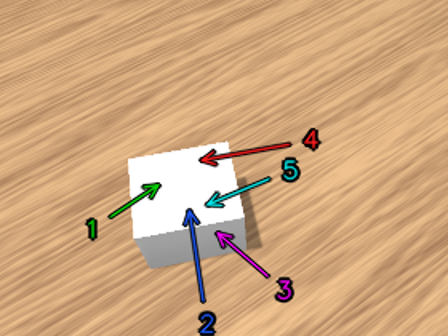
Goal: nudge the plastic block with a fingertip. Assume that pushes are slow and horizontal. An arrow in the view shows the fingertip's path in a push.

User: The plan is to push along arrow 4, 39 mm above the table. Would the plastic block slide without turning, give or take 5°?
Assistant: No
